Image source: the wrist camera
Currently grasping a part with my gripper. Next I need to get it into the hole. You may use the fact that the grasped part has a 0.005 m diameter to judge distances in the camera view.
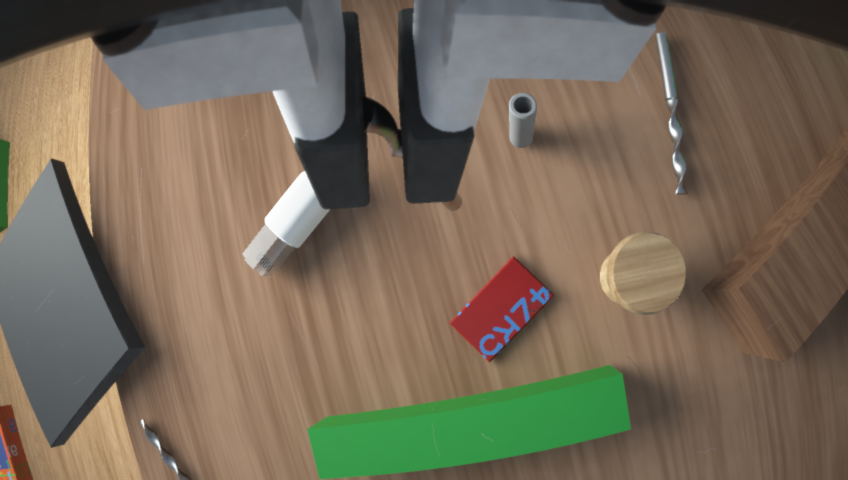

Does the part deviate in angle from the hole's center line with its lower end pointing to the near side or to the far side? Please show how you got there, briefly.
Lower end at (453, 202)
50 mm back along its center line: (391, 135)
If it were straight, that would be at (417, 144)
The difference has a component of 13.0 px to the far side
At about 5.52 px/mm, that's 13.0 / 5.52 = 2.4 mm
Its upper end leans asin(2.4 / 50) = 3° that way, so its lower end points to the near side
Answer: Near side

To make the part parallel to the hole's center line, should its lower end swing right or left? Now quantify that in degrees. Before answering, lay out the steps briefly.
Lower end at (453, 202)
50 mm back along its center line: (391, 135)
If it were straight, that would be at (417, 144)
The difference has a component of 26.0 px left
At about 5.85 px/mm, that's 26.0 / 5.85 = 4.4 mm
Its upper end leans asin(4.4 / 50) = 5° that way, so its lower end points right
Answer: Left, 5 deg

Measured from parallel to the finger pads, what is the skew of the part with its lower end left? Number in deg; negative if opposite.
-19

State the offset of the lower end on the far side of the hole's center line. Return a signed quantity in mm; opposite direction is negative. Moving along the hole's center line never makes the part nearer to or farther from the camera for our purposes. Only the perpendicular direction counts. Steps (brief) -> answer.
Lower end at (453, 202), hole at (523, 104)
Gap along the axis ≈ 0.3 mm
Pushed straight in, it lands at (453, 202)
Its miss has a component of 87.5 px to the near side
Scale that way ≈ 3.44 px/mm
Offset = 87.5 / 3.44 = 25.4 mm
Answer: -25.4

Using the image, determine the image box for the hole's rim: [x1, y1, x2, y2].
[513, 96, 532, 113]

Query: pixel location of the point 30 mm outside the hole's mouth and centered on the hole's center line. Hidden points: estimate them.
(525, 52)

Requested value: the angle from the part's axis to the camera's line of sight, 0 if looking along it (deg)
18 deg

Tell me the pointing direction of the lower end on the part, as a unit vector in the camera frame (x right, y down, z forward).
[0.27, 0.15, 0.95]

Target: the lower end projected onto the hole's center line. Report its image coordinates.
(523, 104)

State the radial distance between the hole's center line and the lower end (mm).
34.4 mm
